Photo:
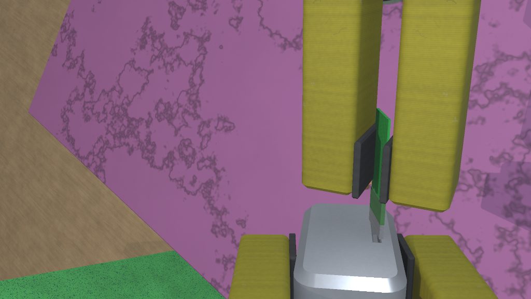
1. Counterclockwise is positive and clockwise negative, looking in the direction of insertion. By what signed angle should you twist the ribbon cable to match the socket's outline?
-11°
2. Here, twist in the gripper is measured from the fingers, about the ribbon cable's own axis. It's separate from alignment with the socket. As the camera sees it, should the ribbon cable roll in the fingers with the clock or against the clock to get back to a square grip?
with the clock
